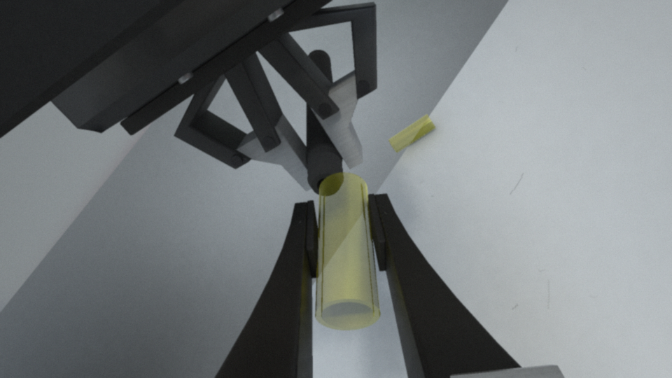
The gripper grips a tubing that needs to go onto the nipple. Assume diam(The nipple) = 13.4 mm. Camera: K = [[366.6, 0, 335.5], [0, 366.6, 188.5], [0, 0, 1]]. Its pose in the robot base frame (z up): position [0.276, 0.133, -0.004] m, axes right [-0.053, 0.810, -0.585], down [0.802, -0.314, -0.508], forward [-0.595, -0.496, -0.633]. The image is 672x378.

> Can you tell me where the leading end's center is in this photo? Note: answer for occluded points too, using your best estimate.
(343, 189)
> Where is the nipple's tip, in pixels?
(326, 185)
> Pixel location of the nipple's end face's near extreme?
(324, 173)
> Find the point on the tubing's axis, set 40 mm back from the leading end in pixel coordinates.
(346, 291)
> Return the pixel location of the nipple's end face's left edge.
(311, 186)
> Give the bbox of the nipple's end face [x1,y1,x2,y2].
[311, 173, 340, 196]
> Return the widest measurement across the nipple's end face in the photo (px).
29 px
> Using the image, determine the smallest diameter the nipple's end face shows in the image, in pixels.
22 px
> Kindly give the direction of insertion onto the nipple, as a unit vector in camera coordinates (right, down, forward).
[-0.06, -0.64, 0.77]
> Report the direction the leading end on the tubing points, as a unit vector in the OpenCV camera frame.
[-0.01, -0.69, 0.72]
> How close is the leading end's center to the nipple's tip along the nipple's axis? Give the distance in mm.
3.2 mm
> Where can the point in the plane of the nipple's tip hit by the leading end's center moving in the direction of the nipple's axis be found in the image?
(342, 184)
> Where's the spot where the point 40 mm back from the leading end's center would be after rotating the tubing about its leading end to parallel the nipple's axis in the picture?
(354, 285)
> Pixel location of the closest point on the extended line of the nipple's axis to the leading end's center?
(326, 191)
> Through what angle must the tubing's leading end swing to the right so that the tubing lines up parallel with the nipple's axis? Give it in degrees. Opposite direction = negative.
-3
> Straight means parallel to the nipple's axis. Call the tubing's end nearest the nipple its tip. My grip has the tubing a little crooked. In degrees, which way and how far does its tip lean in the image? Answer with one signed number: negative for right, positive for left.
-3°
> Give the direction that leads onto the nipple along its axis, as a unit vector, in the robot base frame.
[-0.96, -0.23, -0.13]
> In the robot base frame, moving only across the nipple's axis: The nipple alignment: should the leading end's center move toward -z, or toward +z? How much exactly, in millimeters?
+z, 3.3 mm
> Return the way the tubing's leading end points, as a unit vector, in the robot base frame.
[-0.98, -0.15, -0.10]
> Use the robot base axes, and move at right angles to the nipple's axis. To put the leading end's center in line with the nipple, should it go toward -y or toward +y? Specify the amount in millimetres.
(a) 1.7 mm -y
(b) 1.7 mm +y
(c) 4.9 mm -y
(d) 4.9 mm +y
c
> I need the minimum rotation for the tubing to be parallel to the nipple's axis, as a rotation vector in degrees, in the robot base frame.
[0, -2, 5]
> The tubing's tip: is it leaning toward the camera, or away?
toward
